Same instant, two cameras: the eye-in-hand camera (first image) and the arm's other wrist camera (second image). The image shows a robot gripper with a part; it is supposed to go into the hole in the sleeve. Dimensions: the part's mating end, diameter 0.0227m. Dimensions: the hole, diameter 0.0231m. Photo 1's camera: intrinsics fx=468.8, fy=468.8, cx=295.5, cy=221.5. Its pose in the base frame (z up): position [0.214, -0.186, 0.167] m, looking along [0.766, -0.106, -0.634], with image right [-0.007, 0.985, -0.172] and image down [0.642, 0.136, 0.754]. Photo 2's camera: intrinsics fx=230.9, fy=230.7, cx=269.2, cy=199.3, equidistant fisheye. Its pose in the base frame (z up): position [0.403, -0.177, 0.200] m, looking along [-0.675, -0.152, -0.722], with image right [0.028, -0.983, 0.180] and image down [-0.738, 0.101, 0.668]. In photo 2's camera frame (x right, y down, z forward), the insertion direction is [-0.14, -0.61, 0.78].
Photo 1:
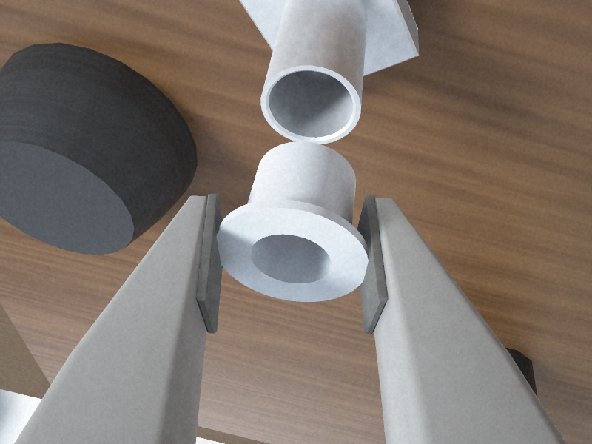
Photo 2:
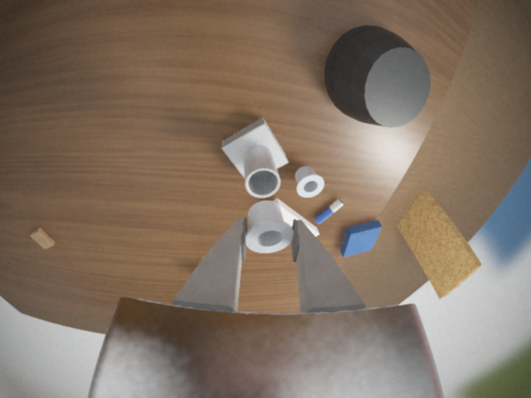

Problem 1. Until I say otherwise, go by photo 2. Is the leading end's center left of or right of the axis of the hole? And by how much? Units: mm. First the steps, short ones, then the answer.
Leading end at [264, 212], hole at [262, 183]
Gap along the axis ≈ 29.1 mm
Pushed straight in, it lands at [260, 188]
Its miss has a component of 3.6 px left
Scale that way ≈ 1.29 px/mm
Offset = 3.6 / 1.29 = 2.8 mm
=> left, 2.8 mm

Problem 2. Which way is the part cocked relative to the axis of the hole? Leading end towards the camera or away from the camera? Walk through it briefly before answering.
Leading end at [264, 212]
20 mm back along its center line: [269, 235]
If it were straight, that would be at [268, 233]
The difference has a component of 2.0 px away from the camera
At about 1.09 px/mm, that's 2.0 / 1.09 = 1.8 mm
Its back end leans asin(1.8 / 20) = 5° that way, so its leading end points towards the camera
=> towards

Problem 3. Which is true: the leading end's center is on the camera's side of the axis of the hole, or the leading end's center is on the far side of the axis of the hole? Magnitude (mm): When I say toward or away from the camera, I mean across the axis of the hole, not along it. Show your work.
Photo 2: leading end at [264, 212], hole at [262, 183]
Photo 1: leading end at [306, 180], hole at [310, 108]
Let g be the gap along the axis, d the offset away from photo 2's camera, and s the offset to the right in photo 2
s ≈ -2.8 mm
In photo 2 it looks 19.5 mm out along the axis: 0.57 g + 0.82 d + 0.01 s = 19.5
In photo 1 it looks 15.9 mm out along the axis: 0.66 g - 0.73 d + 0.19 s = 15.9
Solving: g = 29.0 mm, d = 3.7 mm
=> far side, 3.7 mm

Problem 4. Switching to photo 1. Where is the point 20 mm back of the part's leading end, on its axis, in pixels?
[292, 249]

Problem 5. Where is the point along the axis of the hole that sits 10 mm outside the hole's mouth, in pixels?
[306, 134]

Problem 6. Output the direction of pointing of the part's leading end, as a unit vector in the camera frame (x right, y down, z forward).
[0.15, -0.75, 0.64]

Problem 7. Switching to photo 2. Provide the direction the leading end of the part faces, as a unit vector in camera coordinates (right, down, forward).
[-0.16, -0.67, 0.72]

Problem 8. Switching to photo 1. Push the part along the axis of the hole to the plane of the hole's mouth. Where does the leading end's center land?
[318, 96]

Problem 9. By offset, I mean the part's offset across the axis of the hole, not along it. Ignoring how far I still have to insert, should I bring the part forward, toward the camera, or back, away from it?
I should bring it back.

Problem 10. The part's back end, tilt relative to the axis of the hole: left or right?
left

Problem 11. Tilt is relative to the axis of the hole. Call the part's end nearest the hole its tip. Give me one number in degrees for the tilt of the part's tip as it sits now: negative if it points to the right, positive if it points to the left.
-2°
